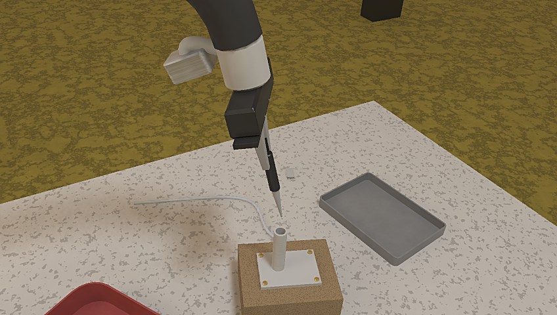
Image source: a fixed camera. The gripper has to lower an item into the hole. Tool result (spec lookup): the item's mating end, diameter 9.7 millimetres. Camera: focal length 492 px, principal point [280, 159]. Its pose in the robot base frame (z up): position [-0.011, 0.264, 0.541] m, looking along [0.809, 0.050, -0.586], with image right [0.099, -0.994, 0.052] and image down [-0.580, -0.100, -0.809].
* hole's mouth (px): [280, 231]
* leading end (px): [281, 216]
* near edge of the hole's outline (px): [280, 234]
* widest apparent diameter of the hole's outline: 10 px
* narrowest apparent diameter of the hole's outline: 7 px
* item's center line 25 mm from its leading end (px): [277, 200]
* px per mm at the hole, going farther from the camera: 0.6
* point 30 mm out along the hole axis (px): [281, 212]
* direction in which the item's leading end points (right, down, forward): [0.18, 0.81, 0.56]
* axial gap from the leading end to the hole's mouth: 20.1 mm
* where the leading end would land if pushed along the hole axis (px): [280, 228]
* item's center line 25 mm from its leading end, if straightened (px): [282, 200]
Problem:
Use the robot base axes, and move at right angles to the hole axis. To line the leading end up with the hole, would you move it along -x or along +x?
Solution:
-x
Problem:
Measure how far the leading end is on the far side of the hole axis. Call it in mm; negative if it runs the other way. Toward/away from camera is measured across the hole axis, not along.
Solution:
+4.0
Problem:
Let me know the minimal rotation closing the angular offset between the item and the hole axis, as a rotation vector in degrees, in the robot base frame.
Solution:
[13, 0, 0]
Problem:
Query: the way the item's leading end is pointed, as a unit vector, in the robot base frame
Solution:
[0.00, -0.23, -0.97]
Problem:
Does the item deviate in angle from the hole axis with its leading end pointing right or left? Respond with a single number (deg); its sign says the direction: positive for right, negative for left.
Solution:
+13
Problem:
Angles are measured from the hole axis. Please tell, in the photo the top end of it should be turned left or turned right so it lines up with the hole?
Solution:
right
